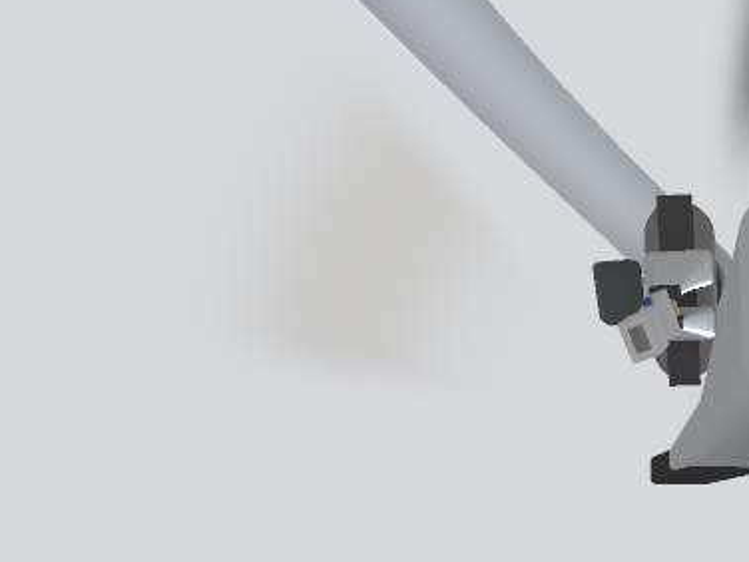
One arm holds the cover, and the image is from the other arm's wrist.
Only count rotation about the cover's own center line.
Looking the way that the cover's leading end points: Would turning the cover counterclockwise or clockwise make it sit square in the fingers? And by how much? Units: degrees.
Counterclockwise, 17°
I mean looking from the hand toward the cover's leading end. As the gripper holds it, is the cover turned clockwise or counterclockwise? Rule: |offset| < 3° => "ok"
Clockwise
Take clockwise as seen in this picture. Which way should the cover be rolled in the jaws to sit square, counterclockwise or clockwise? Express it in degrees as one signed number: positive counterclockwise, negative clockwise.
-17
